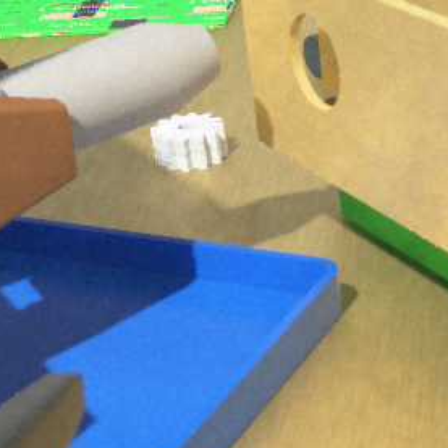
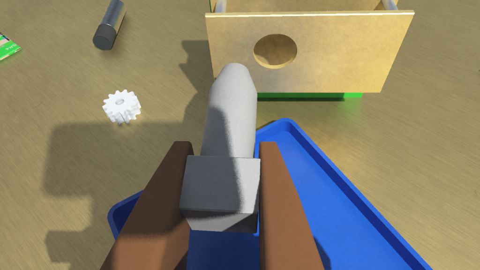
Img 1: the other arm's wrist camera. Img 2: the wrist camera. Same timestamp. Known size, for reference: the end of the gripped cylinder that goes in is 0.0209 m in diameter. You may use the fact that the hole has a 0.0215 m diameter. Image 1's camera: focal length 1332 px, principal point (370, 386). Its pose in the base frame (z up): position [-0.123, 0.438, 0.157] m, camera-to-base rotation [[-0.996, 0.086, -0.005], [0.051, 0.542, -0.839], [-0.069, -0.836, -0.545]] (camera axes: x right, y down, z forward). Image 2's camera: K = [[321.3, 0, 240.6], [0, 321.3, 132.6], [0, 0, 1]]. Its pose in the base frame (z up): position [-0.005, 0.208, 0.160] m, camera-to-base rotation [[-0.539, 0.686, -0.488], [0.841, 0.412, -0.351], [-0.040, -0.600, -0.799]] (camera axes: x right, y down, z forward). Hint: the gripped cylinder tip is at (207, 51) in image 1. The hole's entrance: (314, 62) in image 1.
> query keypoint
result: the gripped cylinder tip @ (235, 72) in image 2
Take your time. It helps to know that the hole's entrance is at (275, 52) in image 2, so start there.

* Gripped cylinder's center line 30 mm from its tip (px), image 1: (85, 95)
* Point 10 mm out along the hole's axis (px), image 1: (275, 73)
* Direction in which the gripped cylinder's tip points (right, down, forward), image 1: [0.84, -0.41, 0.36]
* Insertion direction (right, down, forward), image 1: [0.83, -0.35, 0.43]
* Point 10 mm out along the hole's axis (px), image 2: (275, 65)
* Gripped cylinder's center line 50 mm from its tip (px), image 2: (225, 172)
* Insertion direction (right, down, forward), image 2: [0.04, -0.80, 0.60]
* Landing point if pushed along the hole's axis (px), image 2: (237, 48)
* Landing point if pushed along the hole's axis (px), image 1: (271, 33)
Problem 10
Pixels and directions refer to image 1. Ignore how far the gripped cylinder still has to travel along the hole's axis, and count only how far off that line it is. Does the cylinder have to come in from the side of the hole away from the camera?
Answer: Yes
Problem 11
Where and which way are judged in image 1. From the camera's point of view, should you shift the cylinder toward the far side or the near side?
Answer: The near side
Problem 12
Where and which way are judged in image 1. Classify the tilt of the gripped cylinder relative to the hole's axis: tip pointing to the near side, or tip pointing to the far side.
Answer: Near side
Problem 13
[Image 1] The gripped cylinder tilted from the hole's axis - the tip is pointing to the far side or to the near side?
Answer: Near side
